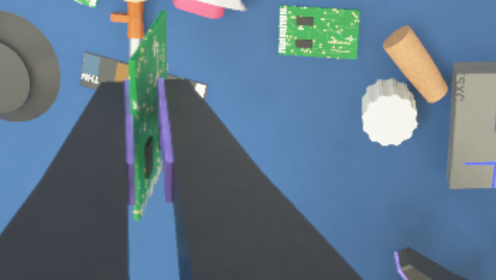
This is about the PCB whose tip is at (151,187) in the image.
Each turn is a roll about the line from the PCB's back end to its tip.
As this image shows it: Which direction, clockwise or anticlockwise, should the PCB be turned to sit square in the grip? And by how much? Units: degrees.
18° anticlockwise
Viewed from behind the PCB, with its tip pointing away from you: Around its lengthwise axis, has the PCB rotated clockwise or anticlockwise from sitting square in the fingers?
Clockwise
